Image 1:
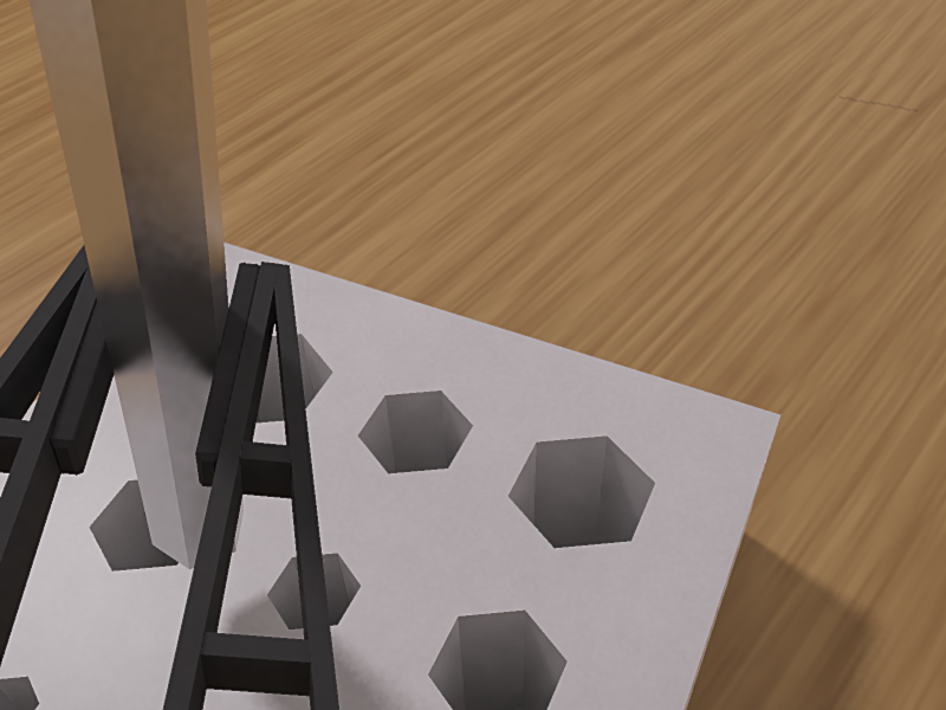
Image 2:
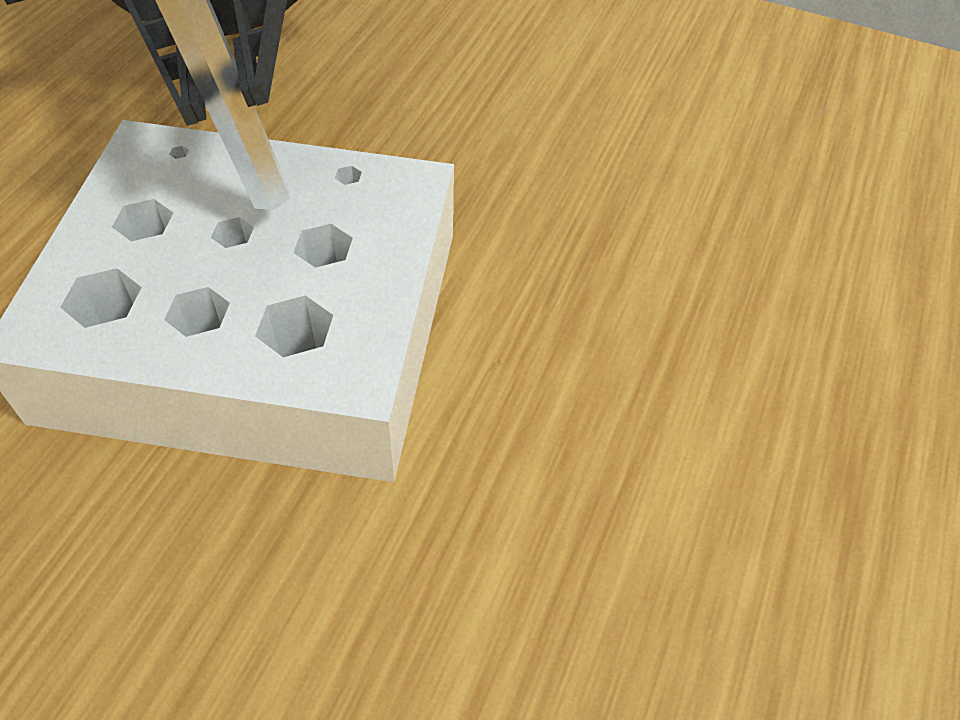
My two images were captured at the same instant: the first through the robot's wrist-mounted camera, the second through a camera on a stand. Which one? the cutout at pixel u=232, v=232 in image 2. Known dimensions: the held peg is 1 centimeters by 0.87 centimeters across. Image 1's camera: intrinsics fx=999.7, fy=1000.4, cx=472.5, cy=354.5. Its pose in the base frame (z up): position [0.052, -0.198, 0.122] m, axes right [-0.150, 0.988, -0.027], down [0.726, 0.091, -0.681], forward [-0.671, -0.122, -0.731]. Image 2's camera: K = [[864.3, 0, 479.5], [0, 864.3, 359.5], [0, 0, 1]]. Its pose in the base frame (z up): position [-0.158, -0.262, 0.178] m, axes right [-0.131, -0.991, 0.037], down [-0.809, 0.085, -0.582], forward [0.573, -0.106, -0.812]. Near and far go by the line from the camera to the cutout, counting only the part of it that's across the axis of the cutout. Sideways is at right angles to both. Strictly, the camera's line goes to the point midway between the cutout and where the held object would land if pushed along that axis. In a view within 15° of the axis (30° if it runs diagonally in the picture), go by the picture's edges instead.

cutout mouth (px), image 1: [314, 590]
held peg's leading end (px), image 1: [198, 527]
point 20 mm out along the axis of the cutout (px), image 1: [285, 487]
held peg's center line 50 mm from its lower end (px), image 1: [147, 173]
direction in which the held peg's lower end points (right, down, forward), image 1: [-0.14, 0.62, 0.77]
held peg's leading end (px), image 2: [271, 196]
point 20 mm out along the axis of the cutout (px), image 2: [215, 170]
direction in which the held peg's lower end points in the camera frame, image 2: [0.14, 0.60, 0.79]
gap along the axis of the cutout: 10.9 mm
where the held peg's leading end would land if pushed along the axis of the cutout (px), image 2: [278, 228]
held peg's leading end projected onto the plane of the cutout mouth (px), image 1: [220, 579]

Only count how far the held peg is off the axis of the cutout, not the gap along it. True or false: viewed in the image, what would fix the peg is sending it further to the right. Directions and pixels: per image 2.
False

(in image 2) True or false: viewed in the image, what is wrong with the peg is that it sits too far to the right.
True

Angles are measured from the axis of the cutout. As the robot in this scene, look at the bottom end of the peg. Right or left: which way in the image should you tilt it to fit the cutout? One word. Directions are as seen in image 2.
left

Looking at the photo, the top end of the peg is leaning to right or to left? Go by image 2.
left

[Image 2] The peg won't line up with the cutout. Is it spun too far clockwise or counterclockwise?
It's spun 24° too far counterclockwise.

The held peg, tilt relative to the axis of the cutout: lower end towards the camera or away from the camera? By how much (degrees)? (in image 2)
towards, 5°

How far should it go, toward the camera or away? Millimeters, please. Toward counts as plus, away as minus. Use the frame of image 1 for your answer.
+5.9 mm

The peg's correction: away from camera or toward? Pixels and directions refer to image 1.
Toward the camera.

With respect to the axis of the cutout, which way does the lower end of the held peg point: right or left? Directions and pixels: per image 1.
left

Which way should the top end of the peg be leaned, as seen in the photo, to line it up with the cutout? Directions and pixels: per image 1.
Left
